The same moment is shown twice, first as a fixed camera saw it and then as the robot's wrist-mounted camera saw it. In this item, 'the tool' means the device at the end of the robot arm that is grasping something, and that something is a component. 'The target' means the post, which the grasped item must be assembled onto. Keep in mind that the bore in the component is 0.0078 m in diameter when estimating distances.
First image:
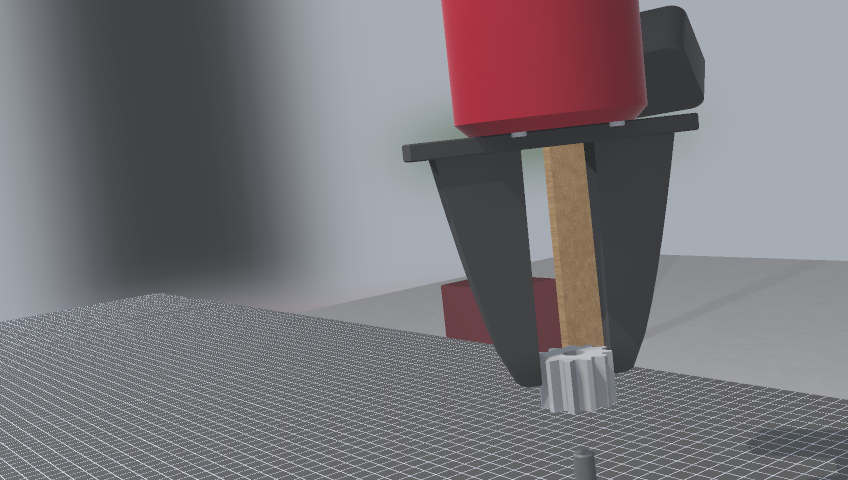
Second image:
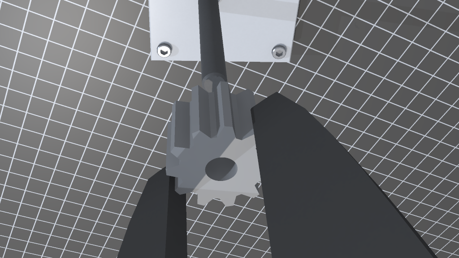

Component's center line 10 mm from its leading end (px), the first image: (576, 375)
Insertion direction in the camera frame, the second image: [-0.06, -0.63, 0.77]
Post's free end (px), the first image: (583, 452)
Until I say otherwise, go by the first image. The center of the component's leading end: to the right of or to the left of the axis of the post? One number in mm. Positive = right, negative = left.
0.0
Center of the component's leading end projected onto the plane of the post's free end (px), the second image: (214, 84)
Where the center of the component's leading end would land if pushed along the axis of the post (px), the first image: (583, 452)
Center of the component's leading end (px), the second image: (217, 122)
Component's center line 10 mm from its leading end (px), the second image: (219, 147)
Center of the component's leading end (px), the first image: (578, 403)
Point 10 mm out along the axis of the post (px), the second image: (216, 104)
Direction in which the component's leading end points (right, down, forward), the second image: [-0.06, -0.63, 0.78]
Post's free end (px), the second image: (214, 84)
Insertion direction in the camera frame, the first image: [0.11, 0.99, 0.10]
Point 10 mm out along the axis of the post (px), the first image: (580, 424)
